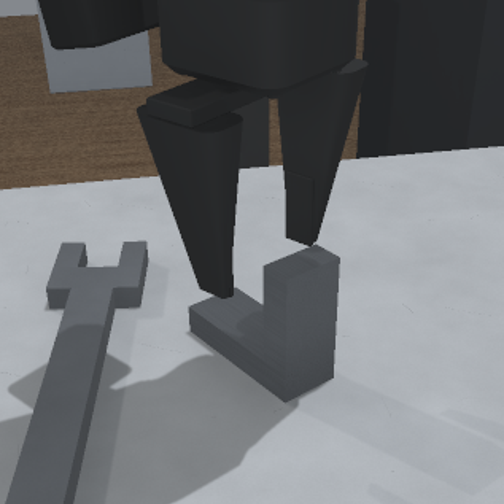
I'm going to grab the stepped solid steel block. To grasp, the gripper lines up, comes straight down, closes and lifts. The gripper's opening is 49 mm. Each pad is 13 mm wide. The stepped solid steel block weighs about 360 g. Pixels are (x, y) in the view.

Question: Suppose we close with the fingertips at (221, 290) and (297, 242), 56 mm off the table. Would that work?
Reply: No.
